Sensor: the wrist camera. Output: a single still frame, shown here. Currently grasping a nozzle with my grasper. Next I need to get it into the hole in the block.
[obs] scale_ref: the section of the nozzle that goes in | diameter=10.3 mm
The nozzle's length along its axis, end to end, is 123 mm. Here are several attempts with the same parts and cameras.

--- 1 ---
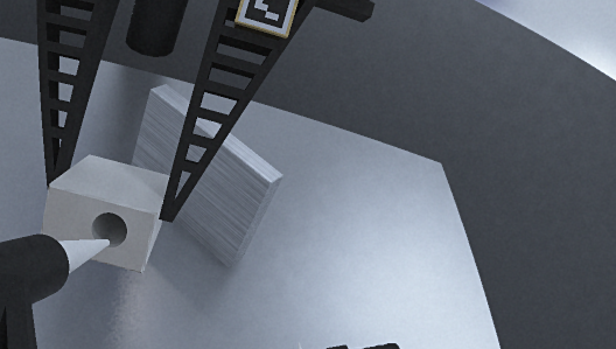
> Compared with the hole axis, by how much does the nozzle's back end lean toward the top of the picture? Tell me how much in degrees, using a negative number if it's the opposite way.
12.4
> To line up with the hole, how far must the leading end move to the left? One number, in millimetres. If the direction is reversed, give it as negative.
-0.2
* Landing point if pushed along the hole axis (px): (109, 238)

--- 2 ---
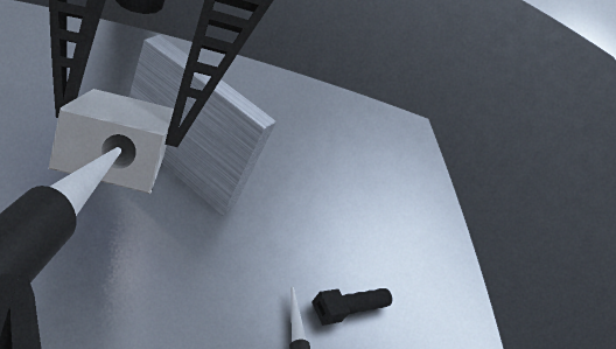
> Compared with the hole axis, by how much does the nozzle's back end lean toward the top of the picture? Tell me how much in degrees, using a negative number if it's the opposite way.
-4.4
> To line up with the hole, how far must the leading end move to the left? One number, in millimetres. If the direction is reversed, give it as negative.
2.4
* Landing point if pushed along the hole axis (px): (125, 140)

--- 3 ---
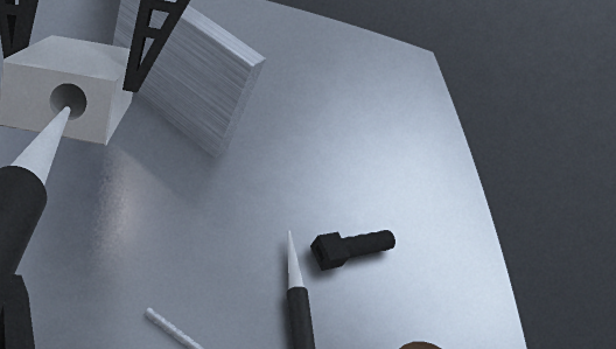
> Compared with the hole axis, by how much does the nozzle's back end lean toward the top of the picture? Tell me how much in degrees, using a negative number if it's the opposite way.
-7.5
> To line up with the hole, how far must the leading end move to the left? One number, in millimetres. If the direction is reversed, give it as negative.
0.1
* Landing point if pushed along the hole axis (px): (69, 108)

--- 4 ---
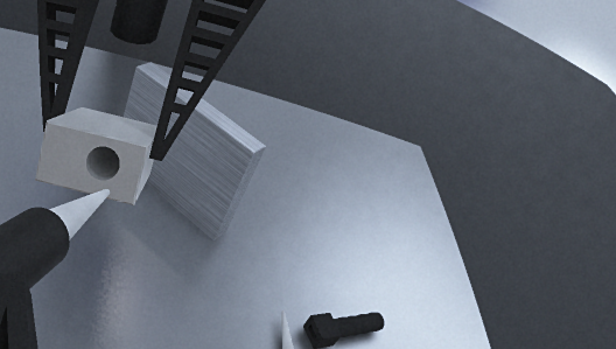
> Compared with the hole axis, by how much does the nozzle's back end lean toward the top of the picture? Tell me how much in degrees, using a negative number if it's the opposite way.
1.1
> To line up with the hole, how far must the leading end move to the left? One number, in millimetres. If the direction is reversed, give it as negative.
3.9
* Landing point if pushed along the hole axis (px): (115, 180)

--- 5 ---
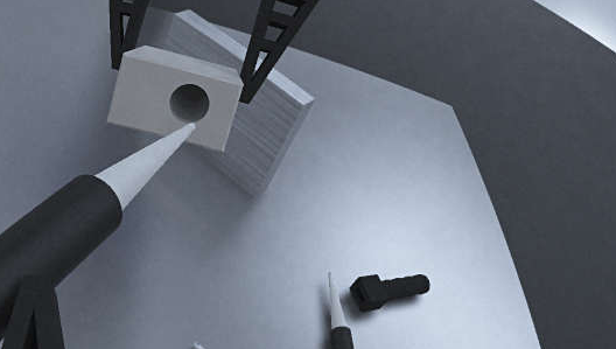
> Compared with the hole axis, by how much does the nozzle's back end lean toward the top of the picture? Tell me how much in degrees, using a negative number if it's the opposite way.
-9.9
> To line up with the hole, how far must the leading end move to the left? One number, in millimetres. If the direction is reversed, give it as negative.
0.9
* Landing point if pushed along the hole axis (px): (192, 122)

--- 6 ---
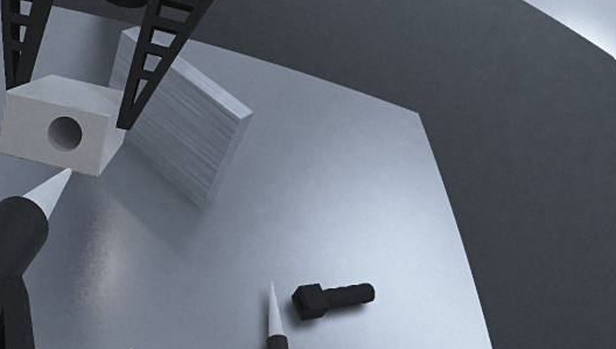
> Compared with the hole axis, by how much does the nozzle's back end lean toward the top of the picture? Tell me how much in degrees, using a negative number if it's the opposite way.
0.0
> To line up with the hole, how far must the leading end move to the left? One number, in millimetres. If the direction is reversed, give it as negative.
2.7
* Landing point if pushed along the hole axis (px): (75, 164)

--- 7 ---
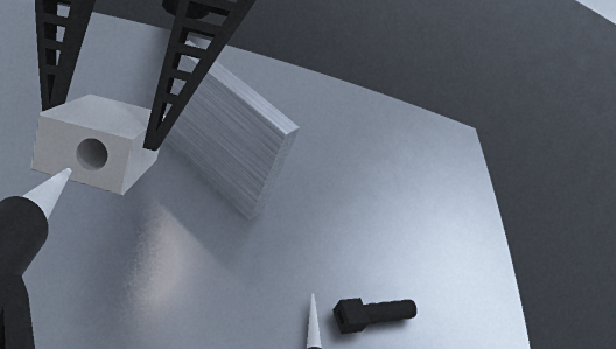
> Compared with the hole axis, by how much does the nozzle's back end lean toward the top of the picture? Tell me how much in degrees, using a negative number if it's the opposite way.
-0.6
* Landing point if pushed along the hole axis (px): (91, 154)

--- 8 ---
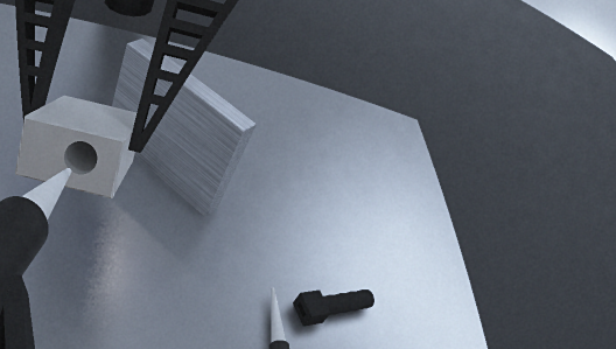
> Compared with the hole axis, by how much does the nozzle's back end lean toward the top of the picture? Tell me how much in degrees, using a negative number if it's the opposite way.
0.0
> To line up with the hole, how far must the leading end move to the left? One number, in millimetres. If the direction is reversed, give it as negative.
0.0
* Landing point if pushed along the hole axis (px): (80, 157)
